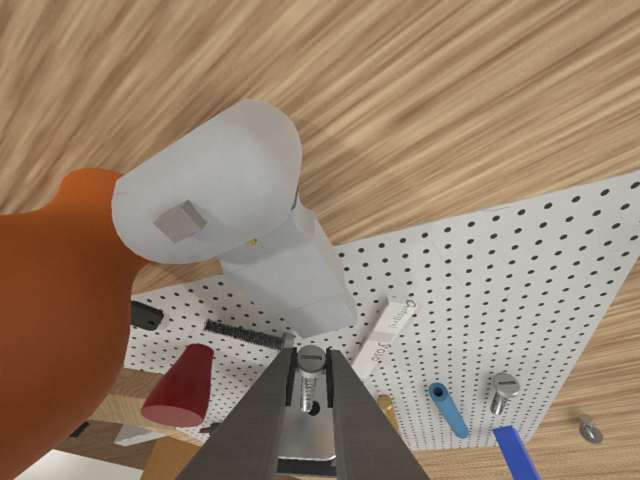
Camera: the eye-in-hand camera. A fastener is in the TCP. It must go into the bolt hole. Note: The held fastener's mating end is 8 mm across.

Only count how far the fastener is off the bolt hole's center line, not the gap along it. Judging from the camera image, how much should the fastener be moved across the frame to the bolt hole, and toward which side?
4.6 mm toward the right
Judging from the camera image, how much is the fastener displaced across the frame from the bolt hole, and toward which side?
4.6 mm toward the left
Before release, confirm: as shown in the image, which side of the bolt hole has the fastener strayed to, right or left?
Left
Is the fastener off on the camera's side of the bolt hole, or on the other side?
the camera's side
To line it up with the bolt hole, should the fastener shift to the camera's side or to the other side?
the other side
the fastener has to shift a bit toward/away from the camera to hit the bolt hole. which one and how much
away, 4.2 mm
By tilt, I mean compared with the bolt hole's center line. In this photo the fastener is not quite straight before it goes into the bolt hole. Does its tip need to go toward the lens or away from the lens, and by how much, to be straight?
Away from the lens, 3°
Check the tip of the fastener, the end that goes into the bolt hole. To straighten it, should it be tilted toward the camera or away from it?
Away from it
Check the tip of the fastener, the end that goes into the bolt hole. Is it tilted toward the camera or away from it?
Toward the camera
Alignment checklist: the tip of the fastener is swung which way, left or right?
right
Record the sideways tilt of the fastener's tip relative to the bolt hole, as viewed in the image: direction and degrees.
Right, 2°
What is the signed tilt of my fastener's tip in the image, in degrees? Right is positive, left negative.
2°
